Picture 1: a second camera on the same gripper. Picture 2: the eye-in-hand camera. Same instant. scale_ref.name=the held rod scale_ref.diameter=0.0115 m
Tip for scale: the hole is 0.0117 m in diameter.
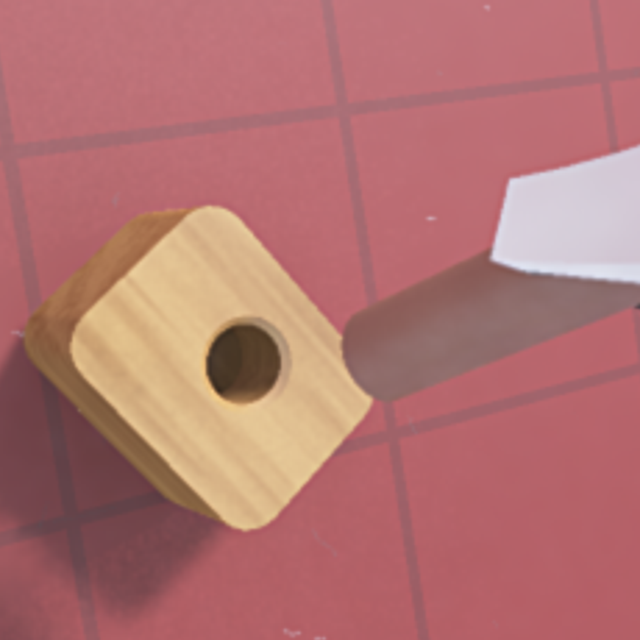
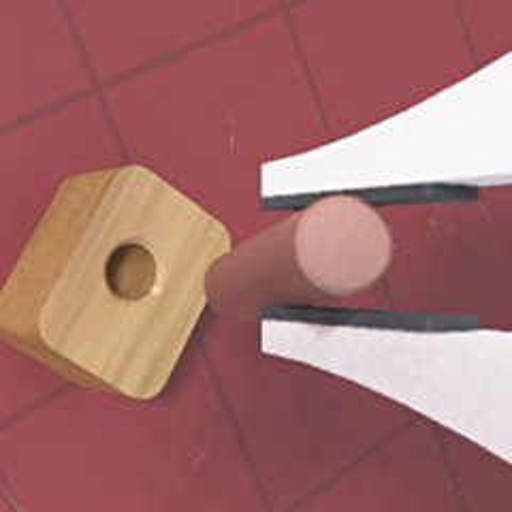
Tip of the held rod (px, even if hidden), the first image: [377, 355]
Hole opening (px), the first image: [247, 364]
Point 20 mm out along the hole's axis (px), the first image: [306, 373]
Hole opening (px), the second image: [134, 271]
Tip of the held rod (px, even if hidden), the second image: [236, 286]
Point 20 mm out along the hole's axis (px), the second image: [186, 273]
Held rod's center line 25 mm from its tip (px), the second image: [276, 271]
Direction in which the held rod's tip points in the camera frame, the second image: [-0.16, 0.11, 0.98]
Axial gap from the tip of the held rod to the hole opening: 41 mm
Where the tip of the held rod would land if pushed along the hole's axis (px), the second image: [120, 281]
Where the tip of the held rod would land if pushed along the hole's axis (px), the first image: [241, 340]

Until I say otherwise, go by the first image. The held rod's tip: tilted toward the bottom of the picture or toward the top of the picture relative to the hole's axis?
Down

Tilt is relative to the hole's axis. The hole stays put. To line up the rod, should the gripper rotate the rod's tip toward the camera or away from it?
Rotate the tip 9.2° away from the camera.

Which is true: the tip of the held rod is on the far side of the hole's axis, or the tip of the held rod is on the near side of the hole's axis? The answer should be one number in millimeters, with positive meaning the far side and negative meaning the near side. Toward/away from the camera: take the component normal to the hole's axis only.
-1

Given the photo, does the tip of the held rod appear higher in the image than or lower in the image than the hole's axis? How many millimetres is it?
3 mm higher

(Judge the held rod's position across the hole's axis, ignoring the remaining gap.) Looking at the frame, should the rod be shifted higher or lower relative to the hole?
Lower

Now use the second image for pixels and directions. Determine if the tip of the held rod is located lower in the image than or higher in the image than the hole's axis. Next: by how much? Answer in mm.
2 mm lower
